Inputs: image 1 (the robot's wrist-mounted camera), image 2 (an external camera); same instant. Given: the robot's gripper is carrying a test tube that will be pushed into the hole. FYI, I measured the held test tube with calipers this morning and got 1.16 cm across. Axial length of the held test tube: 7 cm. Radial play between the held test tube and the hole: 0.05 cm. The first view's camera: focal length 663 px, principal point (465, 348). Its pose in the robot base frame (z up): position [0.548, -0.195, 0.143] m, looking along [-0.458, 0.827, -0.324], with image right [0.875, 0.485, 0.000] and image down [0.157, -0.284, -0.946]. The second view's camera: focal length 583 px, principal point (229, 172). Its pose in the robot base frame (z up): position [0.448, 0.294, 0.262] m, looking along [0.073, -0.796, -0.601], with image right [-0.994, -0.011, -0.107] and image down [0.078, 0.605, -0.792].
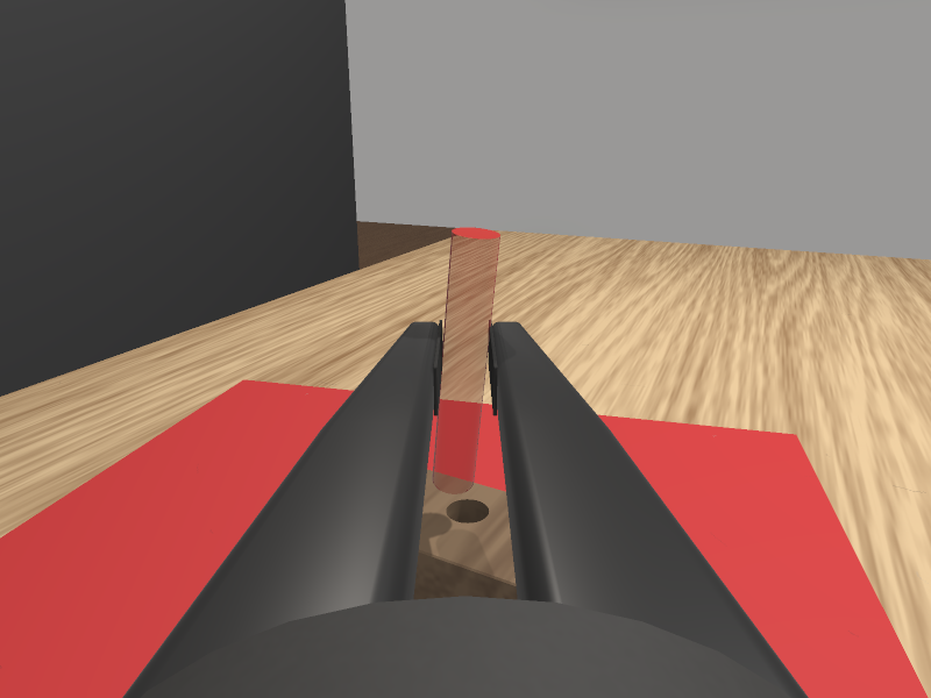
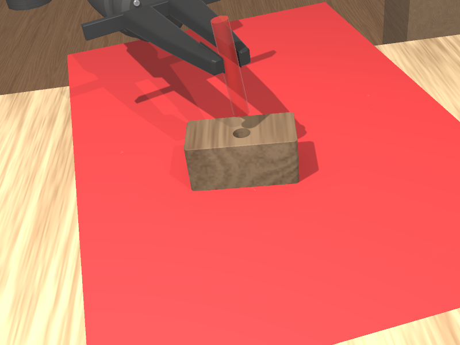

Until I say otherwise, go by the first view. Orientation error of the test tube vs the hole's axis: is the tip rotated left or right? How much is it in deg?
Left, 5°

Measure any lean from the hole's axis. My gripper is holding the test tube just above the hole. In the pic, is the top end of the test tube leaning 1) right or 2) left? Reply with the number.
1

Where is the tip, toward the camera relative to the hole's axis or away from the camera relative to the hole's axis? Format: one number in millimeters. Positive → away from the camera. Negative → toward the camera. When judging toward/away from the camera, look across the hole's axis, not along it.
-4.9

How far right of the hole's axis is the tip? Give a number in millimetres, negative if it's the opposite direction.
-4.1

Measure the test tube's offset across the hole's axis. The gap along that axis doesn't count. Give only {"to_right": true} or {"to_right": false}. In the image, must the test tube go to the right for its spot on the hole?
{"to_right": true}

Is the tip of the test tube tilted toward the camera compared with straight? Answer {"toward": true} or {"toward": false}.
{"toward": false}

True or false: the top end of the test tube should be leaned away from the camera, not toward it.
True
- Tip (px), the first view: (452, 483)
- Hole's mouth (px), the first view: (467, 510)
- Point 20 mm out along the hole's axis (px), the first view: (467, 448)
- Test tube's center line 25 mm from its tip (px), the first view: (460, 402)
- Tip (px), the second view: (241, 113)
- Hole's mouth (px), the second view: (241, 133)
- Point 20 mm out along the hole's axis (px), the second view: (238, 108)
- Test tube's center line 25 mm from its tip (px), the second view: (234, 82)
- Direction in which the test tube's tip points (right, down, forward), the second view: [0.21, 0.79, 0.58]
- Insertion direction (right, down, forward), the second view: [0.11, 0.79, 0.60]
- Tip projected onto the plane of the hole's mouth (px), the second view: (243, 128)
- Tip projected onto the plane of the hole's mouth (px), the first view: (453, 520)
